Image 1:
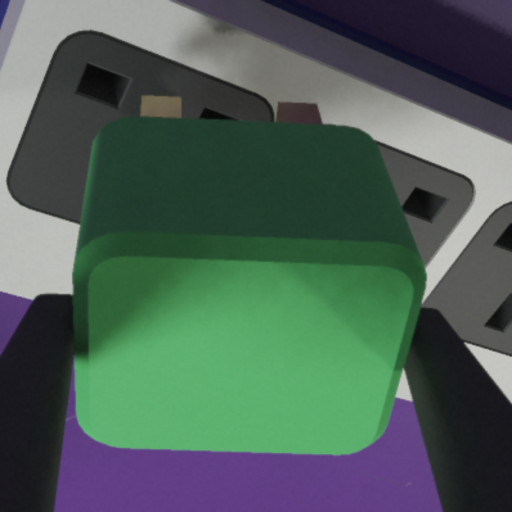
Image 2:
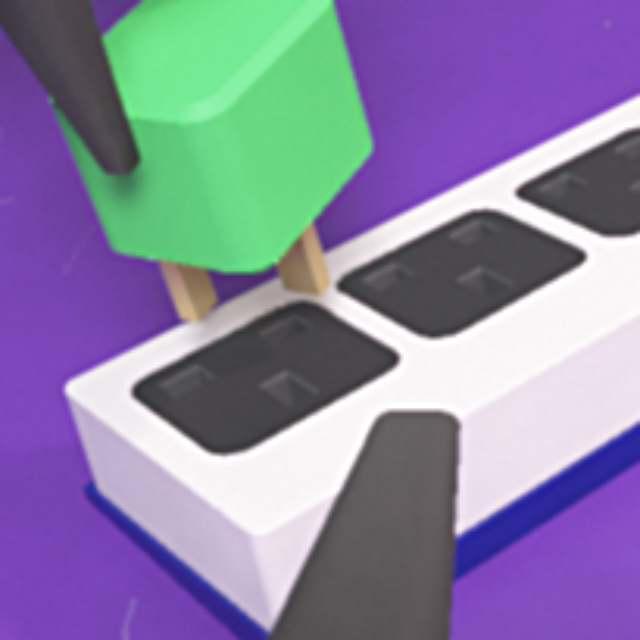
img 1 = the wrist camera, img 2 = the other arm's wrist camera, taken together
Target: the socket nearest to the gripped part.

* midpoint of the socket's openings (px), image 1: [140, 152]
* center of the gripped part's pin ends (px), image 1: [223, 161]
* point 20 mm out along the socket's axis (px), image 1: [152, 212]
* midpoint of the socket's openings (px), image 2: [265, 373]
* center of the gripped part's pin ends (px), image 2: [274, 282]
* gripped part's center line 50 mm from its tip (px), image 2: [191, 44]
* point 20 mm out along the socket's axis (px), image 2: [242, 279]
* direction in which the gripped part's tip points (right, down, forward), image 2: [0.17, 0.73, 0.67]
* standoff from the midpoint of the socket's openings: 10.9 mm
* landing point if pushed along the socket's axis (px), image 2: [286, 332]
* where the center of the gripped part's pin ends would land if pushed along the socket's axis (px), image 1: [213, 131]
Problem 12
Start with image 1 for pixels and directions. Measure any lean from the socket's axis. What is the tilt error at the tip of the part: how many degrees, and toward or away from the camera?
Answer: 2° away from the camera
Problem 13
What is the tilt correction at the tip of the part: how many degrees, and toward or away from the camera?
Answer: 2° toward the camera
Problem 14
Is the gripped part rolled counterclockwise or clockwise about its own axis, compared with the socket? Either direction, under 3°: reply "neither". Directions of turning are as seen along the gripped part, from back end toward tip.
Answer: counterclockwise
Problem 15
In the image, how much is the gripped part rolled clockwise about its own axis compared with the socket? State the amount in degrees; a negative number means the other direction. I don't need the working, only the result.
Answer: -22
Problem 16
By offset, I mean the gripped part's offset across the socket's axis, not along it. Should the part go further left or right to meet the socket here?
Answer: left
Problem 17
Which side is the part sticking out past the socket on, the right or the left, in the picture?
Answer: right
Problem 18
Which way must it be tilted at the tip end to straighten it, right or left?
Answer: left
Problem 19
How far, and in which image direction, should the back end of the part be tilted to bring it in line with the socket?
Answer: 7° to the right
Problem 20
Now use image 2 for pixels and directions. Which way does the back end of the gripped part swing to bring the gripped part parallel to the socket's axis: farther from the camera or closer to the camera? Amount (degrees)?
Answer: farther, 5°
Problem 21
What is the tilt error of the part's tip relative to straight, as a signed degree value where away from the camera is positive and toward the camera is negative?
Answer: +5°
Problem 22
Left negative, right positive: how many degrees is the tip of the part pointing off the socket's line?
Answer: 5°
